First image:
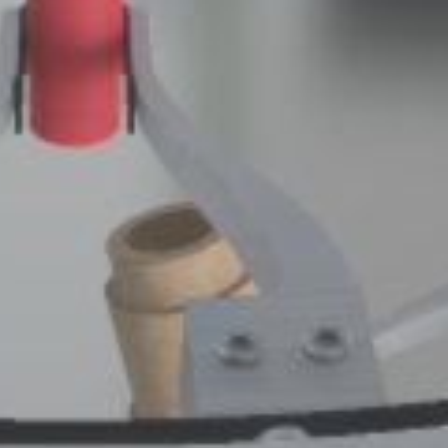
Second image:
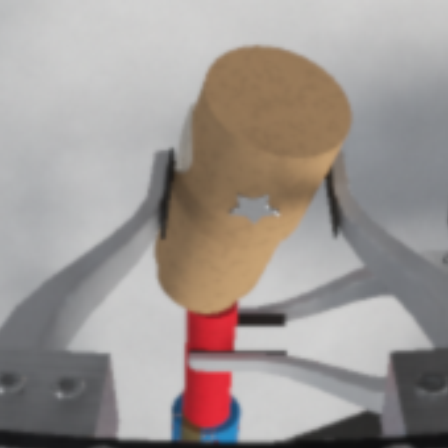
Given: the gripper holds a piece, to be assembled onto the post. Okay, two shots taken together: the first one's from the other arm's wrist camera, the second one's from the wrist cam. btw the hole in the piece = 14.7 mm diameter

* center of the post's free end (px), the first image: x=74, y=122
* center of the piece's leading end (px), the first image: x=170, y=230
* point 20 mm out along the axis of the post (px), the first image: x=74, y=229
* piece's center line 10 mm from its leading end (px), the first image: x=183, y=283
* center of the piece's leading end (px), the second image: x=199, y=275
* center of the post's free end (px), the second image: x=212, y=301
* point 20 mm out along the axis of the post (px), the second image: x=215, y=245
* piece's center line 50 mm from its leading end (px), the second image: x=260, y=141
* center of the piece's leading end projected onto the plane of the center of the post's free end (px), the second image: x=197, y=340
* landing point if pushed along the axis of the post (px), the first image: x=175, y=109

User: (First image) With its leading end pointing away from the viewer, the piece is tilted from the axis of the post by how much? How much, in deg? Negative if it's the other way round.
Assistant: 12

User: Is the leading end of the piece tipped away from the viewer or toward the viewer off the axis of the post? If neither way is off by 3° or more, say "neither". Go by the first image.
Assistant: away

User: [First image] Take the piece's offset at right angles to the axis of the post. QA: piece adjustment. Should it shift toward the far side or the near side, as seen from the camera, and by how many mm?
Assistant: Near side, 4.0 mm

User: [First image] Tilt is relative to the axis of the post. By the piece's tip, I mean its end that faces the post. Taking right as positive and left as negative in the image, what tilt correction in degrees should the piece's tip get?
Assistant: 14°

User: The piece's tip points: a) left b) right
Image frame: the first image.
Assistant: a

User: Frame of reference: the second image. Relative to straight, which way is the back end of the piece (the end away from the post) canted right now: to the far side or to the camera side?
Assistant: Camera side

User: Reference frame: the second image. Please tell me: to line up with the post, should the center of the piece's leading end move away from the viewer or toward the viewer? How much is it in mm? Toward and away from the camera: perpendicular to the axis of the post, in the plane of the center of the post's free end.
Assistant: away, 15.0 mm

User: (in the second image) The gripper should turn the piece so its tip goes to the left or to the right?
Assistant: So the tip goes to the right.
